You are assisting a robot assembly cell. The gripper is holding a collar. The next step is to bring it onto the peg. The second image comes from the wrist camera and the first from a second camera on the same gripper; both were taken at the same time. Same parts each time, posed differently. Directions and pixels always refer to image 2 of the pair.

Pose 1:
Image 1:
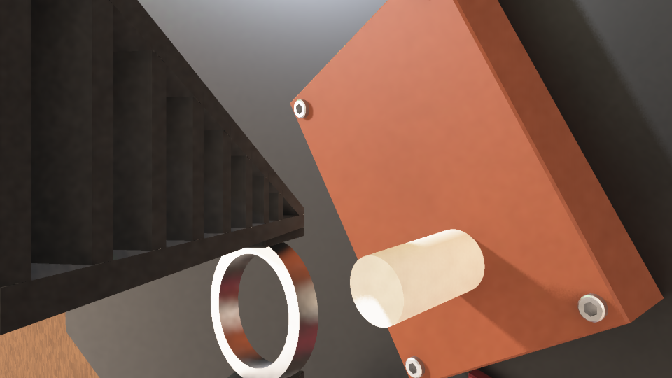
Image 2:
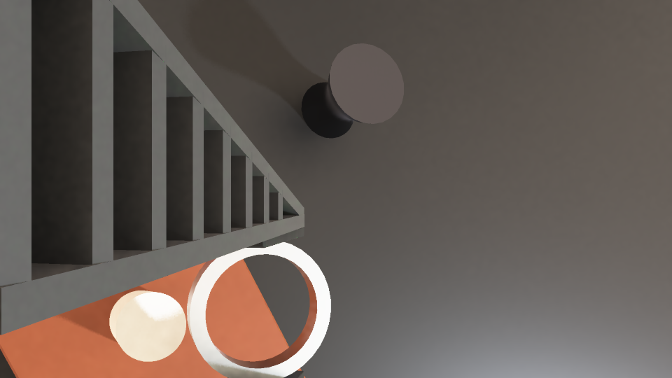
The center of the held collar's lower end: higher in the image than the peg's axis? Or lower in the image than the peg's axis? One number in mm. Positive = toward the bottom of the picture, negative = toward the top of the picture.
-5.0
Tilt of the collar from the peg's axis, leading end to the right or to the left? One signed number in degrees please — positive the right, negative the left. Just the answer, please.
3
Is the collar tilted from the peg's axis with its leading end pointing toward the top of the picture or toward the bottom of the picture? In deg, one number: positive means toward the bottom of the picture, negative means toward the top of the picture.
-8
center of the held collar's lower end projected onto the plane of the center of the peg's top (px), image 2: [244, 304]

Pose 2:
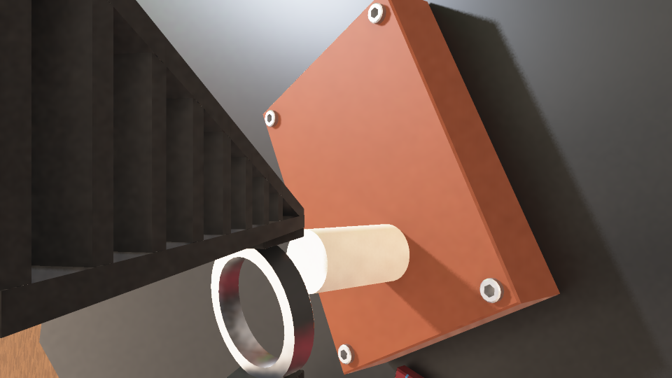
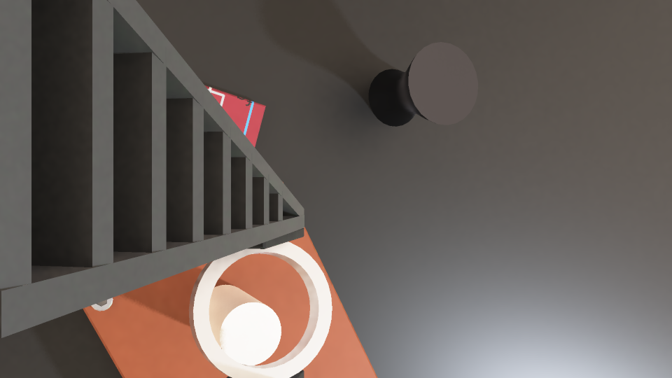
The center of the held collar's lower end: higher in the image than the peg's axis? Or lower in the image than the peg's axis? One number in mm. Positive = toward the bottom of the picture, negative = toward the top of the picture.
-9.3
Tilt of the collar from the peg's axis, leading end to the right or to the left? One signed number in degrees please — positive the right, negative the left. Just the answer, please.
0
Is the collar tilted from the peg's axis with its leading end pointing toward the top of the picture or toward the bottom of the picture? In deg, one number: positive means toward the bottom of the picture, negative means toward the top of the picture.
9
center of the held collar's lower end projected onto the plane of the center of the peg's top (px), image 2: [245, 299]

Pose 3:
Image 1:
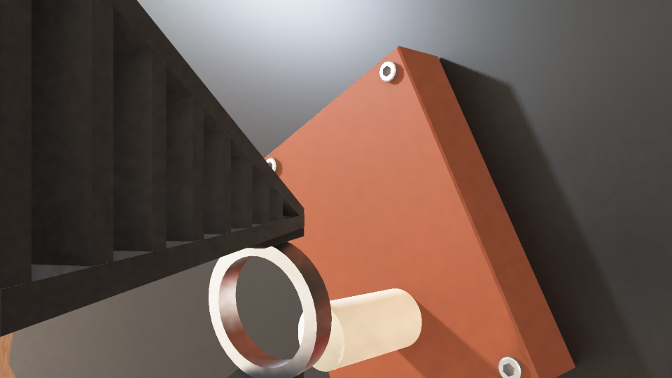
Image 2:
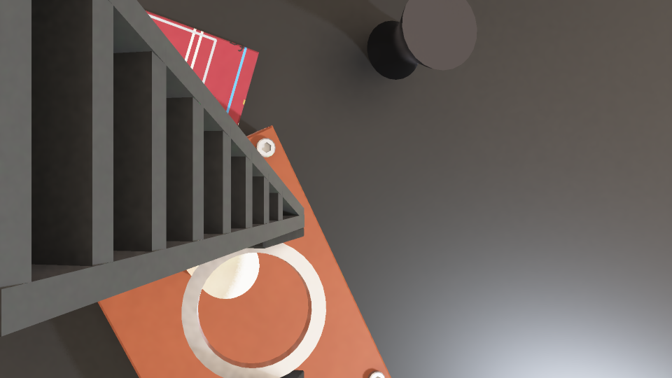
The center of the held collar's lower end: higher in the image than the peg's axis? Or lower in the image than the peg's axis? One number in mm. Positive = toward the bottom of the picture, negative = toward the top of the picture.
8.9
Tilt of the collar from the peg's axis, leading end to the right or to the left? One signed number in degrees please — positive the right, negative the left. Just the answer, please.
10
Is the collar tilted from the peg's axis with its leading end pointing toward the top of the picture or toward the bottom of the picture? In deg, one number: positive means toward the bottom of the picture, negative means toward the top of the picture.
6
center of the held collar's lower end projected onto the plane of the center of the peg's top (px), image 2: [245, 299]
